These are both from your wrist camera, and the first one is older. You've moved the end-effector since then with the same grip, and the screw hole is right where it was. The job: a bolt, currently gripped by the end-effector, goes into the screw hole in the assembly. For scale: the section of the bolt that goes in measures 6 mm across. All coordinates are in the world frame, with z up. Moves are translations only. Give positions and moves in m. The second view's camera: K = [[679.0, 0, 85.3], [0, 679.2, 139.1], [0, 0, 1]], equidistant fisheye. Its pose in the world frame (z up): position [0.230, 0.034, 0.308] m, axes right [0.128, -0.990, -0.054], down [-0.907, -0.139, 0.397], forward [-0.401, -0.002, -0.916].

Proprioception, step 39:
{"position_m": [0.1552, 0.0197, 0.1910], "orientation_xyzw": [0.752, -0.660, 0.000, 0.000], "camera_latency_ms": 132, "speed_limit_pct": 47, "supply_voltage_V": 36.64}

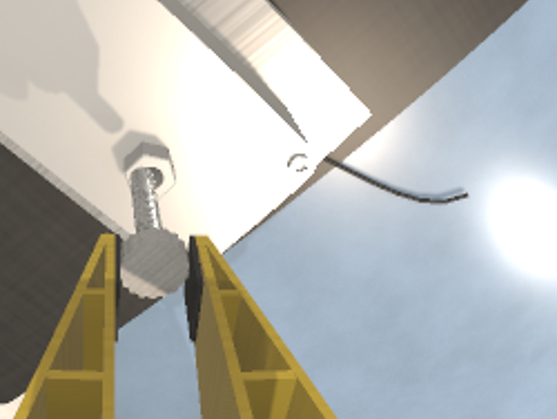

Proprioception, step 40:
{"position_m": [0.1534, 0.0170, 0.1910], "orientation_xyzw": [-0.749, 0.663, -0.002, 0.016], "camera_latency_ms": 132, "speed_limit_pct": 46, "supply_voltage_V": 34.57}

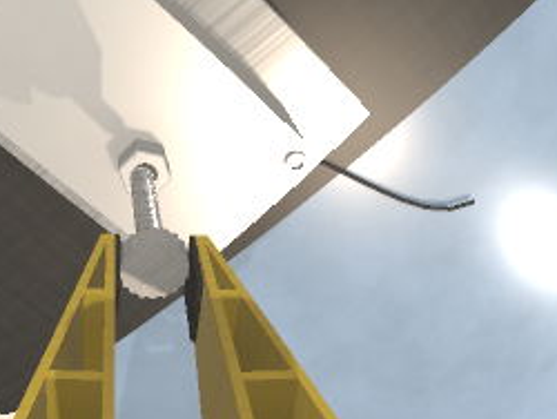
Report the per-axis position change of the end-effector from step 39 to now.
[-0.0018, -0.0027, 0.0000]
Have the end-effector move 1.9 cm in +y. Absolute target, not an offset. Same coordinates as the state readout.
[0.1534, 0.0360, 0.1910]
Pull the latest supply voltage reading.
34.57 V
